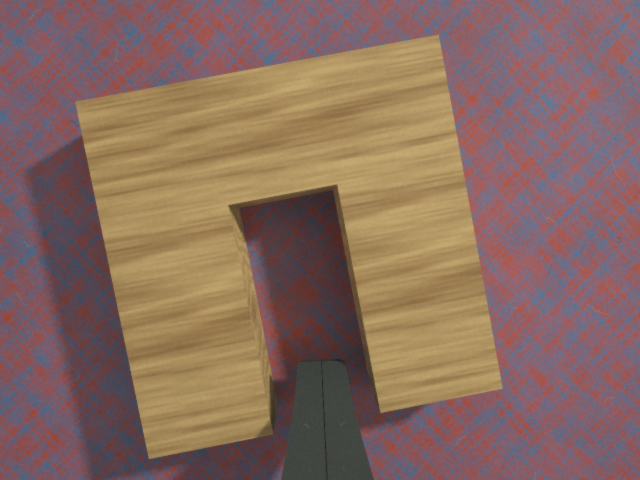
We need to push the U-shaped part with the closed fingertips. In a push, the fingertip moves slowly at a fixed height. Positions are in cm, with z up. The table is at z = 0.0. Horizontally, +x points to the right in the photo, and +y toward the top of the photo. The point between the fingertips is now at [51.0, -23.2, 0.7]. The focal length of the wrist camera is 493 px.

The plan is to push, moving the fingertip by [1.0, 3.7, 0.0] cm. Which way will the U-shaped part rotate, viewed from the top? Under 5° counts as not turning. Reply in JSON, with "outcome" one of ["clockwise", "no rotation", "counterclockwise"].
{"outcome": "counterclockwise"}

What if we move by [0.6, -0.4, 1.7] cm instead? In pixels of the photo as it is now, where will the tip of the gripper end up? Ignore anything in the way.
[349, 414]
